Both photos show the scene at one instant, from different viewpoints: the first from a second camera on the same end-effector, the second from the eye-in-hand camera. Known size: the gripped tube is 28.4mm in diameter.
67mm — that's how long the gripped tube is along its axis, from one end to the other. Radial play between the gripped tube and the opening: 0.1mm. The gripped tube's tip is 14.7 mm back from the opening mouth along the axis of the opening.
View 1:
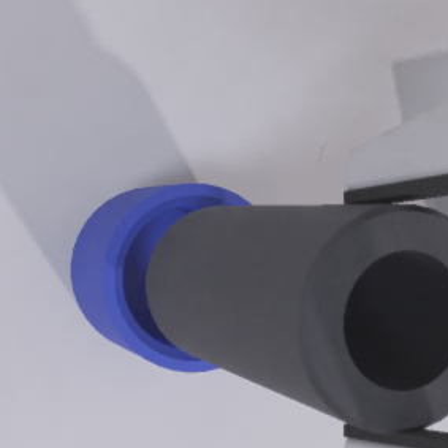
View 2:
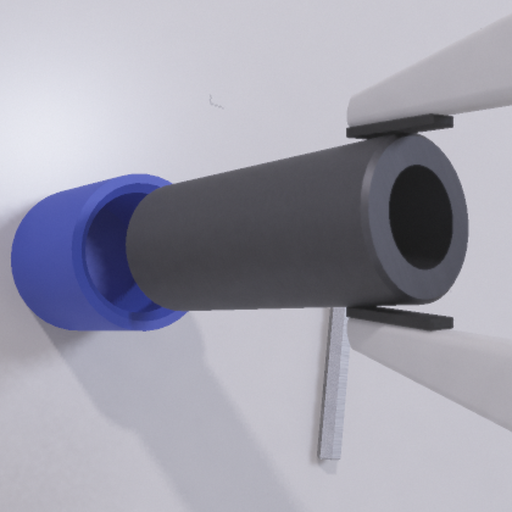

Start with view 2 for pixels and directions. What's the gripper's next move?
It's lined up and straight, so push it straight in.
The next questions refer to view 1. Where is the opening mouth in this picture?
(197, 278)
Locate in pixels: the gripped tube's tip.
(222, 283)
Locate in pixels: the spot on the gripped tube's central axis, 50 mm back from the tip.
(345, 308)
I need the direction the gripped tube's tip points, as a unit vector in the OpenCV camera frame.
[-0.45, -0.10, 0.89]
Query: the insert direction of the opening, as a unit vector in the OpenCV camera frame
[-0.44, -0.09, 0.89]
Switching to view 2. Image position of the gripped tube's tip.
(182, 247)
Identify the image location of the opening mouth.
(146, 251)
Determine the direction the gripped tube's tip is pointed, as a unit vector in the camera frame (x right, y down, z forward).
[-0.73, 0.10, 0.68]
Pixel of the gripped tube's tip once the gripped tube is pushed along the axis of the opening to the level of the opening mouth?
(146, 251)
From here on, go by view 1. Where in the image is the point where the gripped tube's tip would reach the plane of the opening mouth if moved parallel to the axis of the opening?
(197, 278)
